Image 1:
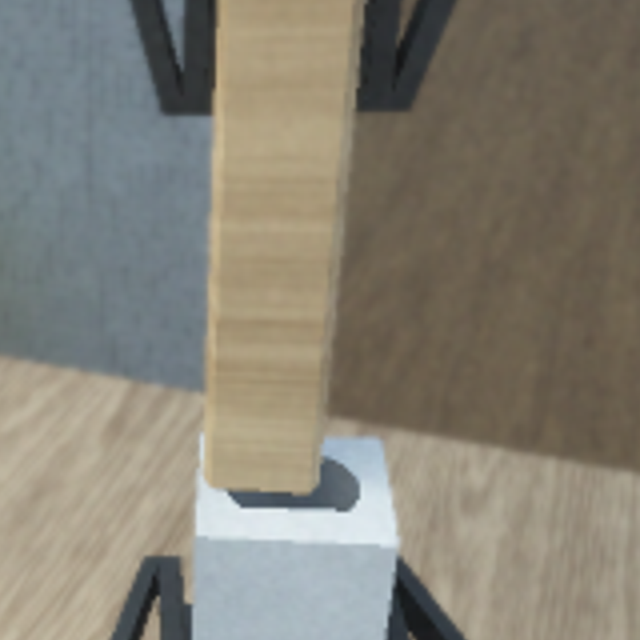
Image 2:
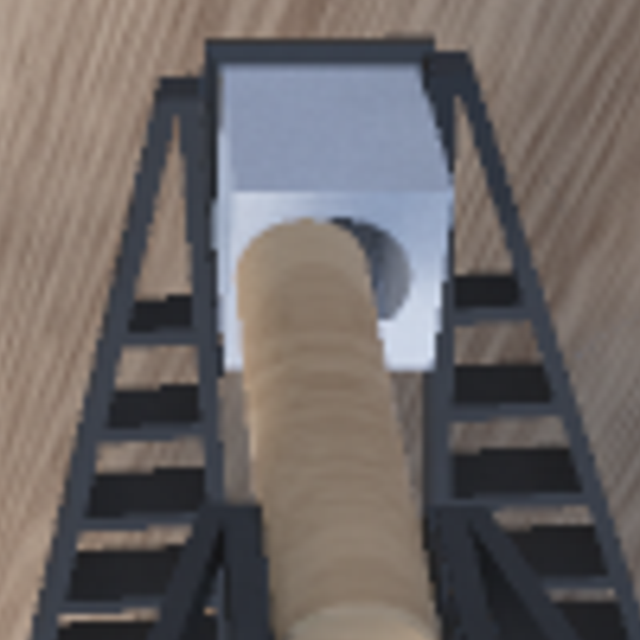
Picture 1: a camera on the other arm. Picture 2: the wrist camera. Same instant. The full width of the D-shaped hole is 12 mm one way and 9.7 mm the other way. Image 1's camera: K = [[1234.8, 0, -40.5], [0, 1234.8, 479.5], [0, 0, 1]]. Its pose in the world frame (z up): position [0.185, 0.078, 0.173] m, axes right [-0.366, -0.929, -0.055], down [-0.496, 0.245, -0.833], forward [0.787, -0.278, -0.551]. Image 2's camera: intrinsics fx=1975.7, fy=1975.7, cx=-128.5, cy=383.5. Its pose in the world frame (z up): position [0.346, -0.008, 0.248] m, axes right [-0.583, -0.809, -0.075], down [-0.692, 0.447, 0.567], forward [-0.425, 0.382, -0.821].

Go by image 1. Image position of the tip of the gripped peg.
(260, 476)
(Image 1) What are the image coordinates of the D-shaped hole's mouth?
(292, 485)
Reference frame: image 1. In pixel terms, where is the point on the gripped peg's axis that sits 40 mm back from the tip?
(288, 30)
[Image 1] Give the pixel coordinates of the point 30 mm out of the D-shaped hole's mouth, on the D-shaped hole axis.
(318, 167)
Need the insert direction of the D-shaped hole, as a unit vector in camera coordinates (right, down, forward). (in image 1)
[0.08, 0.83, 0.55]
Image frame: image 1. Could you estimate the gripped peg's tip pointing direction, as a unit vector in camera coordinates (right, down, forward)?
[0.08, 0.83, 0.55]
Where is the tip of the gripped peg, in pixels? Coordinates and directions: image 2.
(300, 272)
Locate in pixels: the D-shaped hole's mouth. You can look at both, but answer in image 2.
(335, 282)
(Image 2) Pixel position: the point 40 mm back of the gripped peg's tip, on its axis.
(348, 602)
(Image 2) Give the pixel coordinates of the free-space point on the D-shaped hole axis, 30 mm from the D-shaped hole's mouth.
(375, 516)
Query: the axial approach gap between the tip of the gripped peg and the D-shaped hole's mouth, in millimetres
0.1 mm
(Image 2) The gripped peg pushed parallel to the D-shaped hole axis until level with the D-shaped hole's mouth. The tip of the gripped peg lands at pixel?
(300, 271)
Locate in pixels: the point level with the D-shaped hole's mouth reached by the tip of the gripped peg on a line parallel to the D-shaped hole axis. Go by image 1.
(260, 477)
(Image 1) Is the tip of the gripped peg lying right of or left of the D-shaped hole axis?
Left
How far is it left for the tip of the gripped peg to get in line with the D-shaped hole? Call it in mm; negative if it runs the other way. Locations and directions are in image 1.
-2.9
